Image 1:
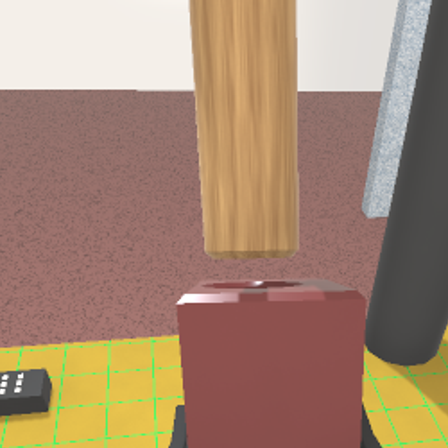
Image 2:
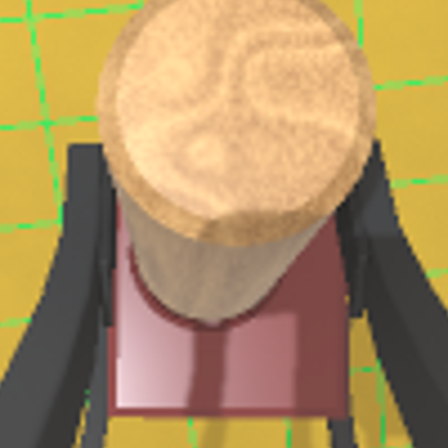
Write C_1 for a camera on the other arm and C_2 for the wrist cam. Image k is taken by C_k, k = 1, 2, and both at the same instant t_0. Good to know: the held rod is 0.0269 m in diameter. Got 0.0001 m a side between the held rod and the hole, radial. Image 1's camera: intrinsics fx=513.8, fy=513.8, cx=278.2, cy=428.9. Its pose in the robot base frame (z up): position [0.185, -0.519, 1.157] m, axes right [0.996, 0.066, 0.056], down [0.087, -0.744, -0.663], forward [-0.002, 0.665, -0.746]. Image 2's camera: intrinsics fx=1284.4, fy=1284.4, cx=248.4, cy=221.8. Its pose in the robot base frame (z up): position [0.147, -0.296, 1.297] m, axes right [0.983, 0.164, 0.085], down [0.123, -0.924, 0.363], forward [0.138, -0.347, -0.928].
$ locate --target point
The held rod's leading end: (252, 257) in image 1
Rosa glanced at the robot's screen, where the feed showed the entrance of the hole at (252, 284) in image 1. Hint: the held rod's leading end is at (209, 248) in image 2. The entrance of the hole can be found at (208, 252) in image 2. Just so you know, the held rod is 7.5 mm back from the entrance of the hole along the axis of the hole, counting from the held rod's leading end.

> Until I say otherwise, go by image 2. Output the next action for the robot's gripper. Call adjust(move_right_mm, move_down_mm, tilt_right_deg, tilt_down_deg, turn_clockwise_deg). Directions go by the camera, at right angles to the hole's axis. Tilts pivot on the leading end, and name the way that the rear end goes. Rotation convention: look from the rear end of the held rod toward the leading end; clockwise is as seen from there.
adjust(0.0, 0.1, 0, 0, 0)
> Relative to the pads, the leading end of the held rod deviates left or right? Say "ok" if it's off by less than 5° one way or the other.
ok
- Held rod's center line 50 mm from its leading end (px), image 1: (244, 52)
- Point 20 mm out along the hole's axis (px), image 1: (250, 210)
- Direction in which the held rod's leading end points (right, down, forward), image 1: [0.02, 0.94, 0.33]
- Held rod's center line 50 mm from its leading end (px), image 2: (217, 207)
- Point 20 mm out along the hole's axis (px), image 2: (211, 239)
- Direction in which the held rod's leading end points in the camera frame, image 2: [-0.05, 0.14, 0.99]
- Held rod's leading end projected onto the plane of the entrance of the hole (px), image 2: (208, 252)
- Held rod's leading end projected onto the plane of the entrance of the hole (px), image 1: (252, 284)
